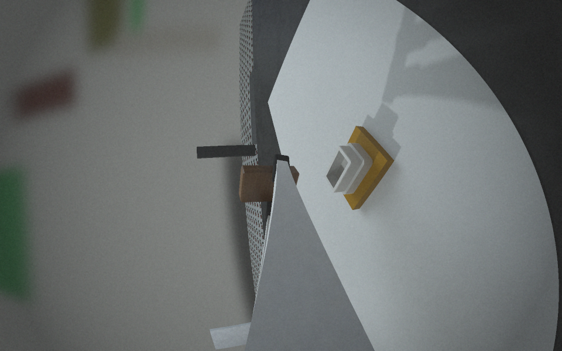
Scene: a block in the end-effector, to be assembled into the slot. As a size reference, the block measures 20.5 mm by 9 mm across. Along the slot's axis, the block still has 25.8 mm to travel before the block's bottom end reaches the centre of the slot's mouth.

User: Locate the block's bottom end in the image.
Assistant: (294, 183)
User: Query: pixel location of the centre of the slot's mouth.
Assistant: (336, 169)
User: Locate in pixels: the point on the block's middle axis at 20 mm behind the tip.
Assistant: (263, 183)
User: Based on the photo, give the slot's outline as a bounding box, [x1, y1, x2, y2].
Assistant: [326, 150, 348, 188]
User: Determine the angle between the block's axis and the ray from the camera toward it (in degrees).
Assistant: 66°
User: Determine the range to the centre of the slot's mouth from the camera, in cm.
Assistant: 13.6 cm
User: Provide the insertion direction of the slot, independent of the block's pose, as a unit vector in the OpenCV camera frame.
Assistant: [0.93, -0.07, 0.36]
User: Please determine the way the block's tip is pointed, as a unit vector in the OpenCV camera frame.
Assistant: [0.94, -0.01, 0.34]
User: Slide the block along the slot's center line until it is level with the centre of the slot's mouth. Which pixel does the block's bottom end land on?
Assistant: (327, 180)
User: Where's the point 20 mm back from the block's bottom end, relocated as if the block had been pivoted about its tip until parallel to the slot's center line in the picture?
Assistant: (264, 185)
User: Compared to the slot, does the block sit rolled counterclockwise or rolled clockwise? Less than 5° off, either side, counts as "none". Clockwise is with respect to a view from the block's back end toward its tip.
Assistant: Counterclockwise
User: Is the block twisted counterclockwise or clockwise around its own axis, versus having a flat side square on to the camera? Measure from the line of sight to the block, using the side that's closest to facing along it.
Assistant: Clockwise
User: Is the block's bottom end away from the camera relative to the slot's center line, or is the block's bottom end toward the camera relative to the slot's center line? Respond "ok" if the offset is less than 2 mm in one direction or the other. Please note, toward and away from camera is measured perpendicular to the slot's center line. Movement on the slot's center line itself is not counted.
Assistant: Away
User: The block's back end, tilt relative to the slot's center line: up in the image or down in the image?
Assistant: Up
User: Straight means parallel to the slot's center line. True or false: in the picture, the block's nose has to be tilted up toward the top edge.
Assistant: True
